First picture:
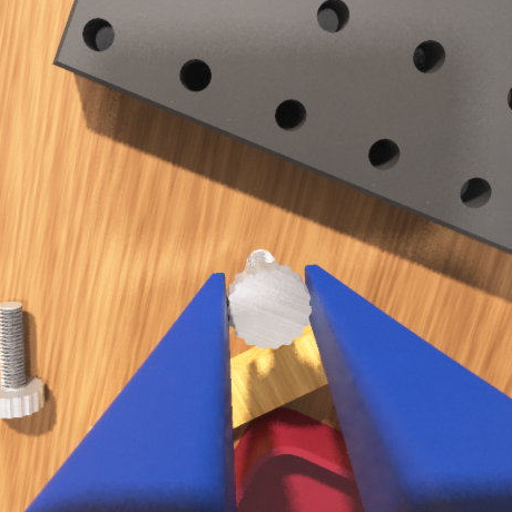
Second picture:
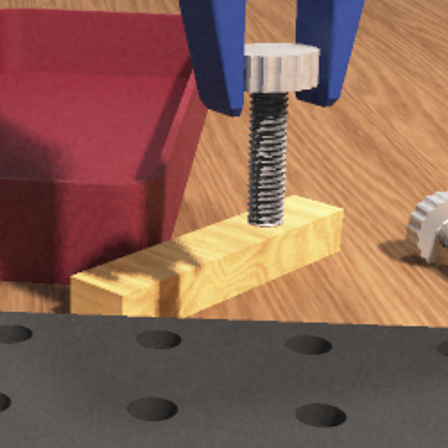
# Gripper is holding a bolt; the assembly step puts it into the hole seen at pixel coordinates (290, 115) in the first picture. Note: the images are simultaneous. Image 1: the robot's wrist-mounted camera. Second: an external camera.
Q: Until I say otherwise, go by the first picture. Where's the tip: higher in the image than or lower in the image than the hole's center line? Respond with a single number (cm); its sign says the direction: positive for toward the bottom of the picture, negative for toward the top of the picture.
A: +3.88

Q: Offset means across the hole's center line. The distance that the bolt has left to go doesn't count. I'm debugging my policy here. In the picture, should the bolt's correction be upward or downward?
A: Upward

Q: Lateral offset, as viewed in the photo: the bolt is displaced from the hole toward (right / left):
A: Left

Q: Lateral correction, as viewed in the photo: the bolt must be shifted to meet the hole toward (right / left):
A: Right

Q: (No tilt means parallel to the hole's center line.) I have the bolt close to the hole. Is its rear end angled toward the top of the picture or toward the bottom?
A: Bottom

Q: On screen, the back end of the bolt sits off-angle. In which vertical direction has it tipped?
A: Down

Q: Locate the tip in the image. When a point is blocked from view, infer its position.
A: x=260, y=263

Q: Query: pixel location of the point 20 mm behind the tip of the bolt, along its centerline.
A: x=265, y=288

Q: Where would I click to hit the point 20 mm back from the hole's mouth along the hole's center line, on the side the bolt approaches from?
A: x=298, y=117

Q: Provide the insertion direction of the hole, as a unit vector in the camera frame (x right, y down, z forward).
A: [0.02, -0.23, 0.97]

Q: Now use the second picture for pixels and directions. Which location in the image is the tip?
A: x=265, y=222

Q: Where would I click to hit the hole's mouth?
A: x=309, y=345

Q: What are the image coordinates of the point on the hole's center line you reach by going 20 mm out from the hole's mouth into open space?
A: x=319, y=241

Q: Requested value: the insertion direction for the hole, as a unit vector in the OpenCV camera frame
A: [-0.02, 0.85, 0.52]

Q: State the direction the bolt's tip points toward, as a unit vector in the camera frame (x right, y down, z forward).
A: [0.02, 0.89, 0.46]

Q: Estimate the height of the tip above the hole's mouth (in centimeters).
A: 0.98

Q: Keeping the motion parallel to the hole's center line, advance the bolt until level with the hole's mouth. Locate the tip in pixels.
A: x=262, y=267

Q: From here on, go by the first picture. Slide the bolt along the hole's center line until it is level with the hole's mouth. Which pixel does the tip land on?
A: x=259, y=254

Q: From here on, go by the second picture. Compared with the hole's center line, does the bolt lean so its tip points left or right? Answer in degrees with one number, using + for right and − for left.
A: +3

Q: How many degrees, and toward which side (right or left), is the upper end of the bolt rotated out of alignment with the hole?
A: 3° to the left
